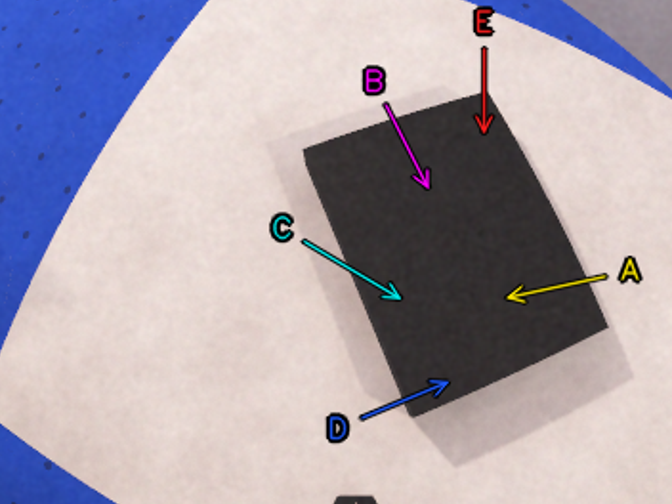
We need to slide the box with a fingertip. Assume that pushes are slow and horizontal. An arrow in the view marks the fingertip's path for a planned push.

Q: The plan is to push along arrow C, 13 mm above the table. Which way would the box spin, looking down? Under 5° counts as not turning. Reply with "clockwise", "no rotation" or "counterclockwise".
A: counterclockwise
